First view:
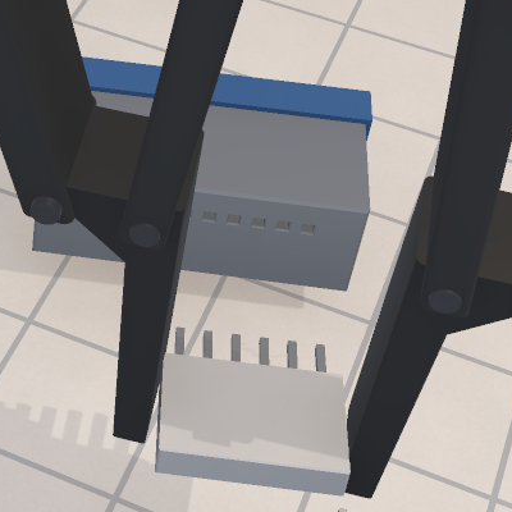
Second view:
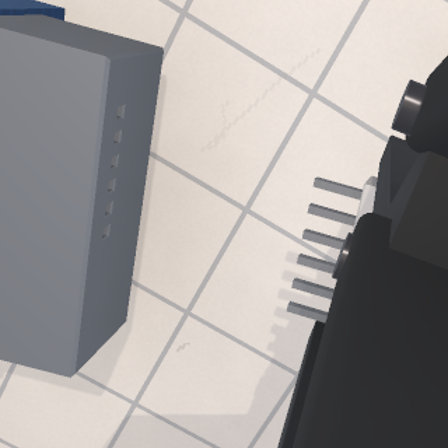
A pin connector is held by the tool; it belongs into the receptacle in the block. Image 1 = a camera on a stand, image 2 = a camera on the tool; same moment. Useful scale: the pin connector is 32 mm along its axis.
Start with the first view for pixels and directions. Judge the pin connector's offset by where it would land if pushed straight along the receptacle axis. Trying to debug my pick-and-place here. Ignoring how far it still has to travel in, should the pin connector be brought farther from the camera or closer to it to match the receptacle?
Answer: Farther

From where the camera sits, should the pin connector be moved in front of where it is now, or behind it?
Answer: behind

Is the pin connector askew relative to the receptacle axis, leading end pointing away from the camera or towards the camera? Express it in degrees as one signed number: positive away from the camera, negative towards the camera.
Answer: 5

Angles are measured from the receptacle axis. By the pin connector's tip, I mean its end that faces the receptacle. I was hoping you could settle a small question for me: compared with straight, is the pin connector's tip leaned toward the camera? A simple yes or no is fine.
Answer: No
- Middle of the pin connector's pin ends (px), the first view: [249, 338]
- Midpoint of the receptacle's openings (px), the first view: [246, 221]
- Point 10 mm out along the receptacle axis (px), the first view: [245, 256]
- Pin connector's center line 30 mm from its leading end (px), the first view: [251, 464]
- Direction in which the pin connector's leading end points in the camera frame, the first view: [0.11, -0.59, 0.80]
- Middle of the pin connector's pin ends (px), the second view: [301, 246]
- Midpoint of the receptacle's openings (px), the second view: [113, 174]
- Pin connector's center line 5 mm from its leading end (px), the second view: [327, 253]
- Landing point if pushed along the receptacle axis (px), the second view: [86, 189]
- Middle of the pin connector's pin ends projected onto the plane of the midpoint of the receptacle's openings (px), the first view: [253, 185]
